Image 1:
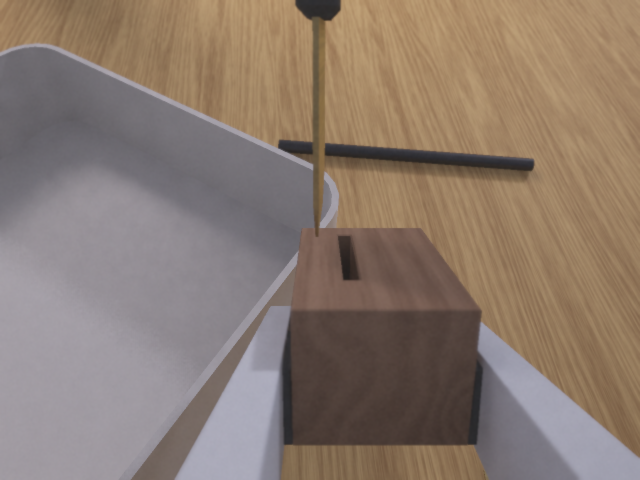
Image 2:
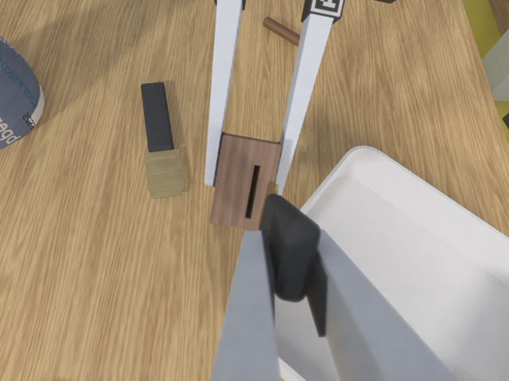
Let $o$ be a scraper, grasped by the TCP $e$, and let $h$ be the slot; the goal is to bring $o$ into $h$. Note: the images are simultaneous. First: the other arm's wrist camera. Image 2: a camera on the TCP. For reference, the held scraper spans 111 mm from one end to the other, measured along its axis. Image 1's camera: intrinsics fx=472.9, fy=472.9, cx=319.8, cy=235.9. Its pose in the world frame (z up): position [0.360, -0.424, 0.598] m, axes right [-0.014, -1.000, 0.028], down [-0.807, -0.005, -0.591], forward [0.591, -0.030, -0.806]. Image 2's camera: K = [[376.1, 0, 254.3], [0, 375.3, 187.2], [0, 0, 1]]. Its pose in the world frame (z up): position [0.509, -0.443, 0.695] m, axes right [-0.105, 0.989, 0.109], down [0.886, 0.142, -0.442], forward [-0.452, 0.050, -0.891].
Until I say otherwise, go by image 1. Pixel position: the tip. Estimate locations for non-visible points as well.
(319, 218)
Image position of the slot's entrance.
(347, 254)
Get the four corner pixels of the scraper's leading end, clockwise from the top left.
(320, 203), (322, 203), (318, 236), (315, 236)
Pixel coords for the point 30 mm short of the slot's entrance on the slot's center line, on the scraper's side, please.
(349, 114)
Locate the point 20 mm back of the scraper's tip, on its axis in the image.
(319, 129)
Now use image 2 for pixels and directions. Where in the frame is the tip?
(263, 205)
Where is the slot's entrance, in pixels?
(252, 192)
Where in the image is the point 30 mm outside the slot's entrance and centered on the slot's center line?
(254, 204)
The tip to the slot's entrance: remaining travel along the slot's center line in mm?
6.9 mm
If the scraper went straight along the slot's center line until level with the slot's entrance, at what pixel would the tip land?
(262, 202)
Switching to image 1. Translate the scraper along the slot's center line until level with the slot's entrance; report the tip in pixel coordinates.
(319, 247)
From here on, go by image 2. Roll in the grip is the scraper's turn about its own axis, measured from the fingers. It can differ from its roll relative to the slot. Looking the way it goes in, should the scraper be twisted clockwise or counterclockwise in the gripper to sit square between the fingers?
It should be twisted counterclockwise in the gripper.
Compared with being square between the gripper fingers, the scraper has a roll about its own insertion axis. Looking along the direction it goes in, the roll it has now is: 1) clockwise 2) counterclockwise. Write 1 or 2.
1
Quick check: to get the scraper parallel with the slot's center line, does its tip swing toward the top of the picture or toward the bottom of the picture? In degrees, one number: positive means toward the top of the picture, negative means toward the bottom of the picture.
+6
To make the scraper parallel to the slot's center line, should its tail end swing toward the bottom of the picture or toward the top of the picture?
Down
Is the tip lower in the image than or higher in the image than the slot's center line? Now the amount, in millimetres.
5.8 mm lower
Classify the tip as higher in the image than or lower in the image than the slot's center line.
Lower
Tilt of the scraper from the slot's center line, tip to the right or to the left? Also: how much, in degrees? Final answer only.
1° left
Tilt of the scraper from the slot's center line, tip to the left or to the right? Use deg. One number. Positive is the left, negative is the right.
+1
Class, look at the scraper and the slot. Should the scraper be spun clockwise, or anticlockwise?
anticlockwise
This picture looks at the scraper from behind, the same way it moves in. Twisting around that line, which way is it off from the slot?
Clockwise.
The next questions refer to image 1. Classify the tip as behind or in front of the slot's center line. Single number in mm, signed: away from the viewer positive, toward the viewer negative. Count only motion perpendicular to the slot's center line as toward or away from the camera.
+4.6
